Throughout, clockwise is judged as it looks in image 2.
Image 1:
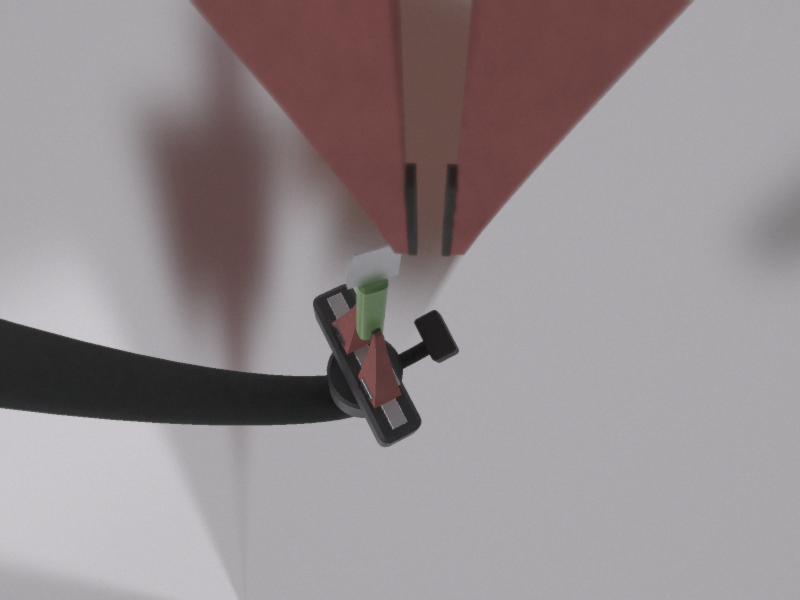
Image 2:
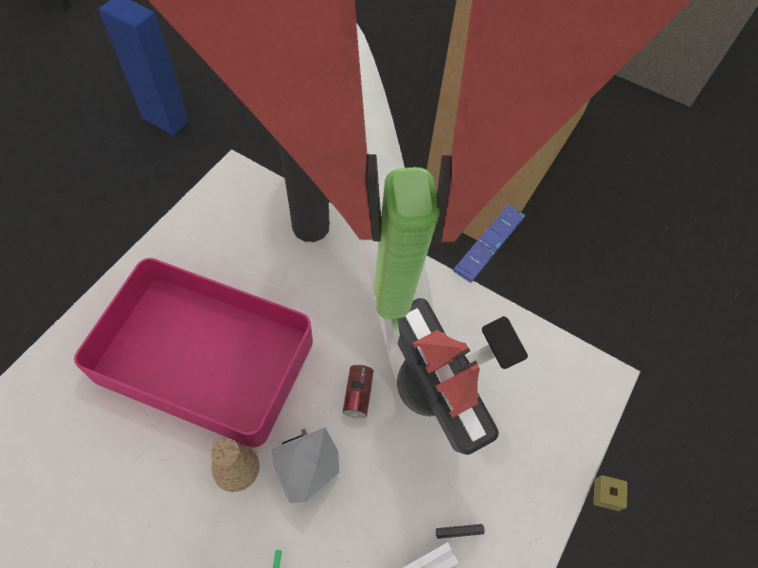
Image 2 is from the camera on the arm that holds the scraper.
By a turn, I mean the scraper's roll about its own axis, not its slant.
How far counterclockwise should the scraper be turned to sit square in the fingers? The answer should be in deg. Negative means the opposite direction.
-9
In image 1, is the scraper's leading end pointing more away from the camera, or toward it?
Toward
